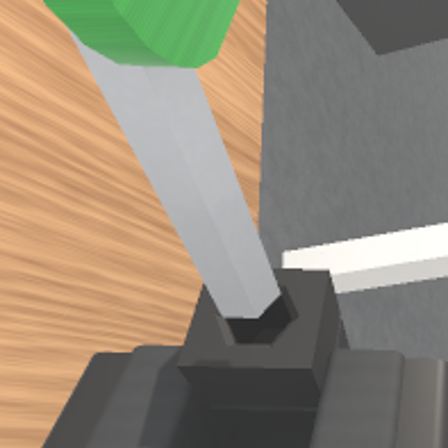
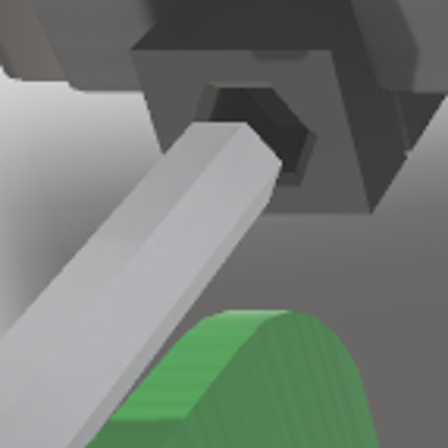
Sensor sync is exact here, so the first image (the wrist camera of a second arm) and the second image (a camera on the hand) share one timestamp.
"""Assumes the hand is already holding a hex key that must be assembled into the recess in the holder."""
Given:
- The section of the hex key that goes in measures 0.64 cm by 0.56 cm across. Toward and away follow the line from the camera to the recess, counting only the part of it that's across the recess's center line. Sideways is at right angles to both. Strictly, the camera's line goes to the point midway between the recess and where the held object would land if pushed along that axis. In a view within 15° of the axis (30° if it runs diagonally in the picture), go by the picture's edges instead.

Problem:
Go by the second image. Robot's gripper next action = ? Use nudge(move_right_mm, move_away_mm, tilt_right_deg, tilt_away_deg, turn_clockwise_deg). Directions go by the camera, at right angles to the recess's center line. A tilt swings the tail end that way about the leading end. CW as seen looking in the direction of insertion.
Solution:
nudge(0.0, 0.0, 0, 0, 0)
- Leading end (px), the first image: (248, 294)
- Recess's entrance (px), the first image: (257, 315)
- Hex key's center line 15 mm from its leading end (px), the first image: (198, 187)
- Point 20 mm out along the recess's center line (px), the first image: (193, 174)
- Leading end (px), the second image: (233, 159)
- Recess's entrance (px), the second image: (253, 135)
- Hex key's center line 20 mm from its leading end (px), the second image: (102, 321)
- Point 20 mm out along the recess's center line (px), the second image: (129, 288)
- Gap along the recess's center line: 0.0036 m
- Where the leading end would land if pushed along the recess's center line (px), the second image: (253, 135)
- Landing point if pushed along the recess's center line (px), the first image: (257, 315)
